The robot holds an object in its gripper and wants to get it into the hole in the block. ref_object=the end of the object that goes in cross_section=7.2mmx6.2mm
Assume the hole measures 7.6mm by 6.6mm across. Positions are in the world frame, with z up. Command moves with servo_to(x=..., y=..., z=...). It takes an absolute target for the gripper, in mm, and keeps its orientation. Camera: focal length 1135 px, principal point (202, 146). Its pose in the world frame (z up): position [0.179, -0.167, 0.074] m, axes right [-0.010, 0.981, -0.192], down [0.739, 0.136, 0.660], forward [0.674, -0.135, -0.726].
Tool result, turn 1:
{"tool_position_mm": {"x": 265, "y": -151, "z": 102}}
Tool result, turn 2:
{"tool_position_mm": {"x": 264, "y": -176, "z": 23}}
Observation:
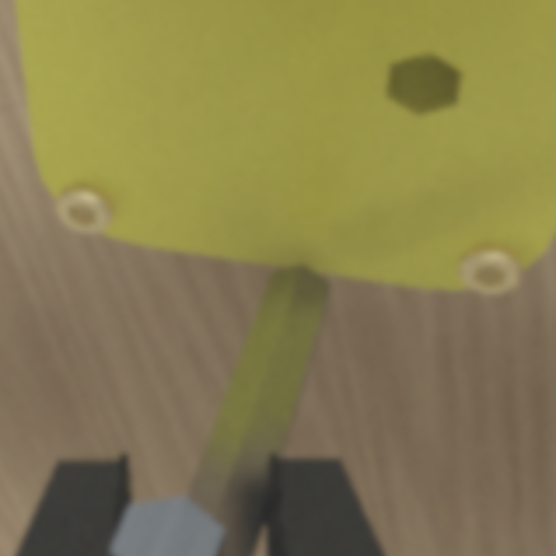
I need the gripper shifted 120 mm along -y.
servo_to(x=264, y=-296, z=23)

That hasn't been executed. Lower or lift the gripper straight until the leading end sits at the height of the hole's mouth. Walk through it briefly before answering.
Now at {"x": 264, "y": -176, "z": 23}
Move by {"x": 0, "y": 0, "z": -5}
x: 264 + 0 = 264
y: -176 + 0 = -176
z: 23 - 5 = 18
=> servo_to(x=264, y=-176, z=18)
